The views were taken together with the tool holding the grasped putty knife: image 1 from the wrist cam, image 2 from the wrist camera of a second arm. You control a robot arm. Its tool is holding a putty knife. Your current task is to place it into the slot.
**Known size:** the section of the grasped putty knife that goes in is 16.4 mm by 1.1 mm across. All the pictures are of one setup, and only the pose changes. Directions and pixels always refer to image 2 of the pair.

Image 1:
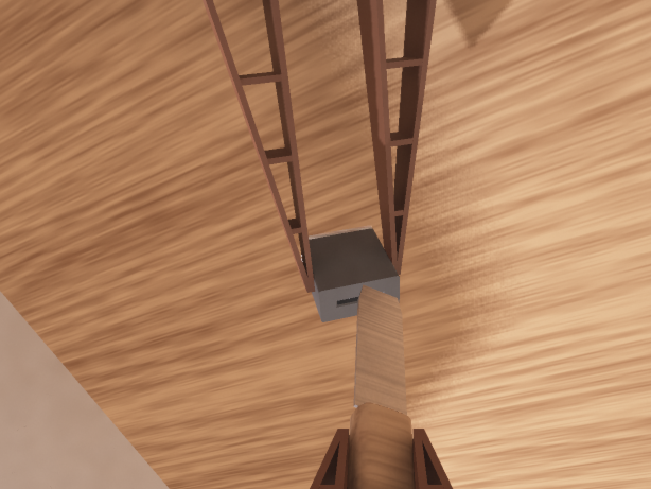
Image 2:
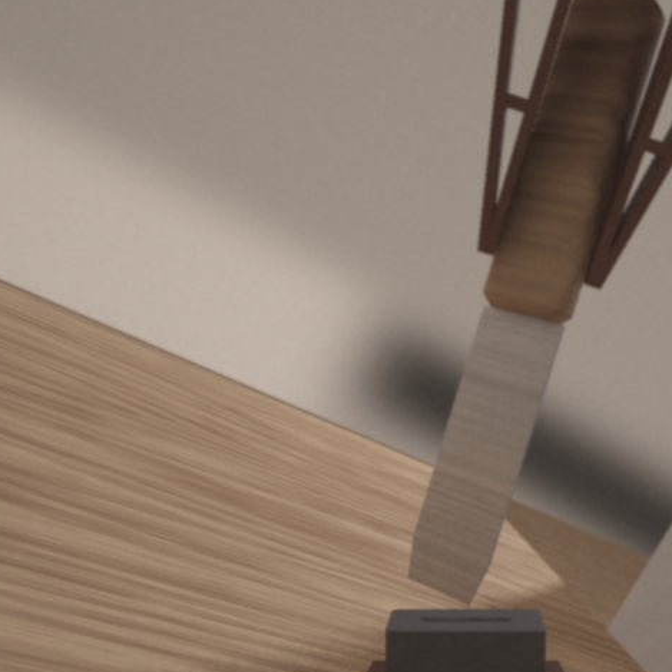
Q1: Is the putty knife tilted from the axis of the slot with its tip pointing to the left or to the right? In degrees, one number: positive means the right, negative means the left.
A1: -17

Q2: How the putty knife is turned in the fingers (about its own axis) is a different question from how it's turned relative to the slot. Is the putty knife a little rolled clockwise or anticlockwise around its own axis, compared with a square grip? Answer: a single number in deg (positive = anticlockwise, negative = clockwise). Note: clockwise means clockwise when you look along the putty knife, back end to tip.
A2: -27
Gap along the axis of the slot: 7.8 mm

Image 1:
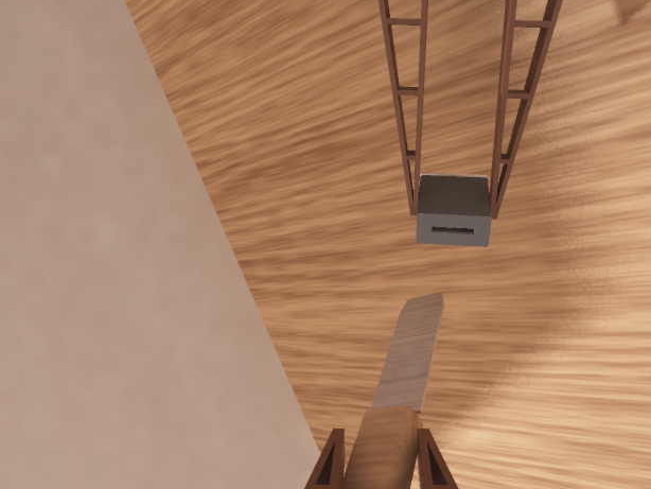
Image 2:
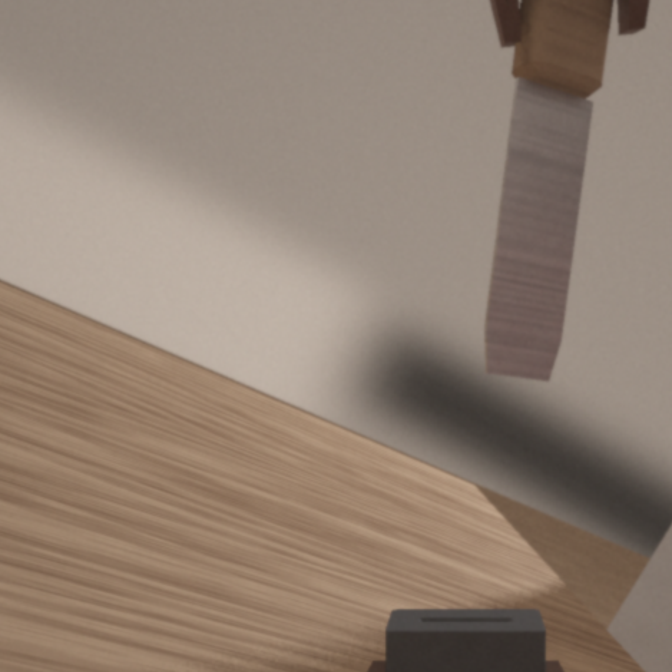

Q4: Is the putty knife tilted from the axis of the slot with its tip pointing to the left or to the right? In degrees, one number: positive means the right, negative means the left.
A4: -7

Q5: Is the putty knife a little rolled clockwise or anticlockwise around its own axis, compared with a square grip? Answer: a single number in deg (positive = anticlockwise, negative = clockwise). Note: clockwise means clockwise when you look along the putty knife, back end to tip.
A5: 26
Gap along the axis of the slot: 47.6 mm

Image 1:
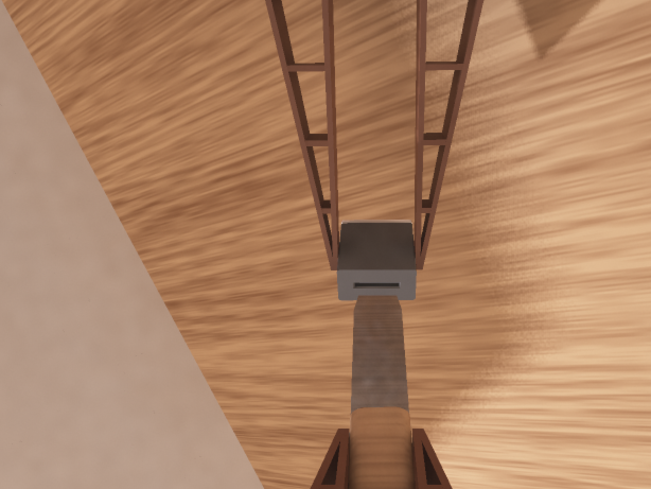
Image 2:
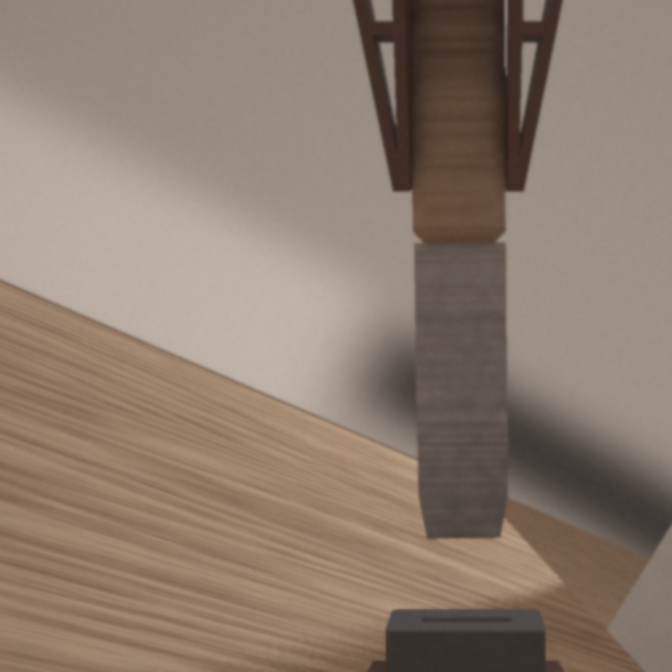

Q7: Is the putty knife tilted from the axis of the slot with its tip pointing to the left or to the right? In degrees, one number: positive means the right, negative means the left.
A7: 1

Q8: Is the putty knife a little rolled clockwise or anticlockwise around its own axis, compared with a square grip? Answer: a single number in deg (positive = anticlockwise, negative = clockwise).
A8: 0
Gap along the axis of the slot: 18.0 mm

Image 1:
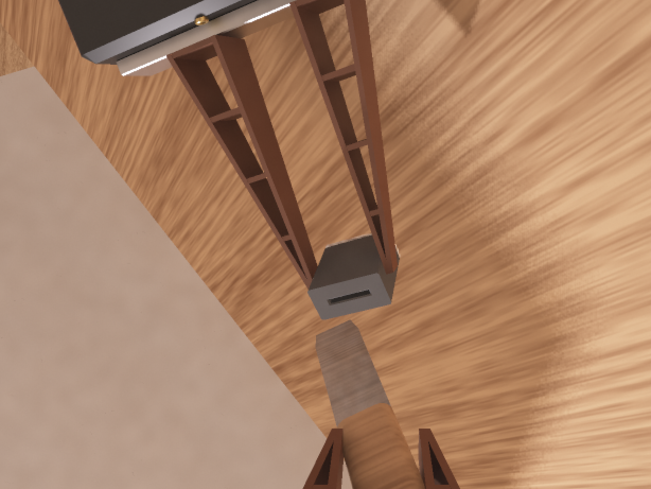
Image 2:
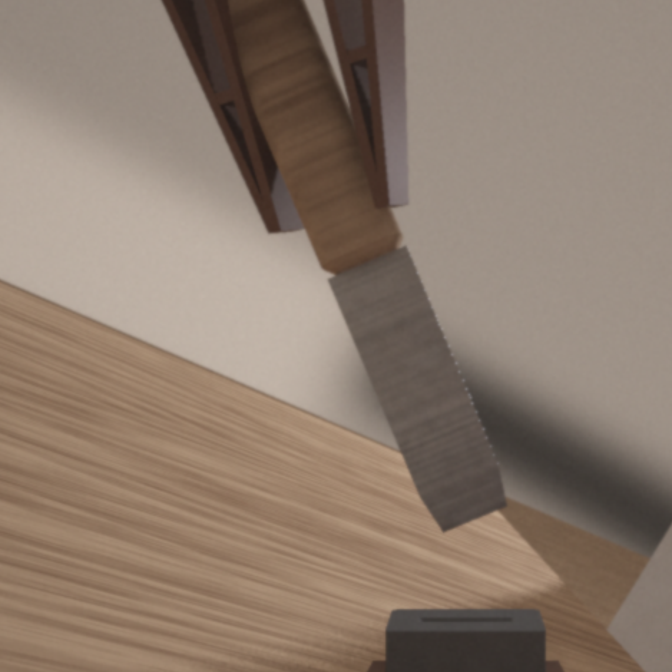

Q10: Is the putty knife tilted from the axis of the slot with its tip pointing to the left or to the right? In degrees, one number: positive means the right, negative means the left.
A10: 23

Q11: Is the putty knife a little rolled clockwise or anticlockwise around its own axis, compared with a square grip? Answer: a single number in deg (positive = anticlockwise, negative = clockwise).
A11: 21
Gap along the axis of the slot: 20.2 mm
